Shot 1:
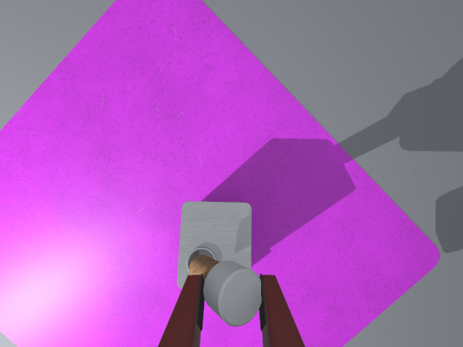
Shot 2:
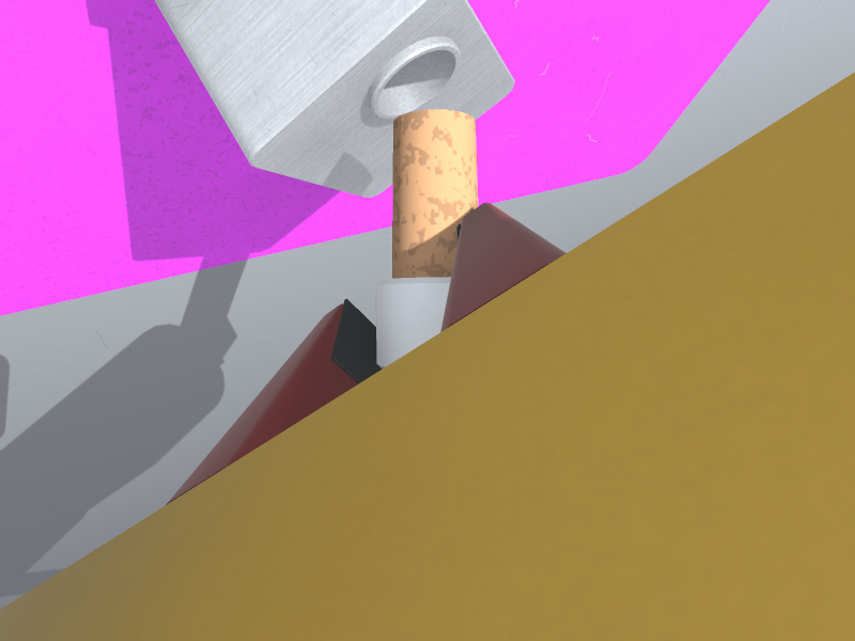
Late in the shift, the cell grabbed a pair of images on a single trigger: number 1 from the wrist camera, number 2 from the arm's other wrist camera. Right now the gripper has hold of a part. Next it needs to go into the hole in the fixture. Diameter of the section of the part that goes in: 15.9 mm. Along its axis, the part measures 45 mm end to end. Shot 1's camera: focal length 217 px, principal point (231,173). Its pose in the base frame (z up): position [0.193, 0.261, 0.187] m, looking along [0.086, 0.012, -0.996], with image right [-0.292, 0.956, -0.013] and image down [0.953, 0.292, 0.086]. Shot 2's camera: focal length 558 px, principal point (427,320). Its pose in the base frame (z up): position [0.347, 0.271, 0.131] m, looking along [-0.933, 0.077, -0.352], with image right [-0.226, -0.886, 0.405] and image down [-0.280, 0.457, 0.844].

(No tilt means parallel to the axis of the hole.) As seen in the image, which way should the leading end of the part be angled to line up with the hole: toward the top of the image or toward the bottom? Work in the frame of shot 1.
bottom
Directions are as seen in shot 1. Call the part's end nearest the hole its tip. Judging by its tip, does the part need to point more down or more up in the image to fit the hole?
down
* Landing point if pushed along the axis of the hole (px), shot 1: (202,264)
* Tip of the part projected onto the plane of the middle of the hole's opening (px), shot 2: (411,86)
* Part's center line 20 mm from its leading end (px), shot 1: (216,278)
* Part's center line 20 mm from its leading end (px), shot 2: (435,233)
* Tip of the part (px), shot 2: (434,123)
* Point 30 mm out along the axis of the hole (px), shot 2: (503,220)
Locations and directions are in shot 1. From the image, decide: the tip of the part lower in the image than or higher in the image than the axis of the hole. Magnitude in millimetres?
Lower, 1 mm
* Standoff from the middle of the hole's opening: 8 mm
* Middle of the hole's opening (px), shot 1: (201,263)
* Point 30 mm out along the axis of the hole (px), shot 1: (192,276)
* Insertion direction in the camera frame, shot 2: [-0.51, -0.85, 0.10]
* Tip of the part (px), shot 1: (200,268)
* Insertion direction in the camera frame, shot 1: [0.01, 0.18, 0.98]
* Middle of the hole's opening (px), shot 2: (417,84)
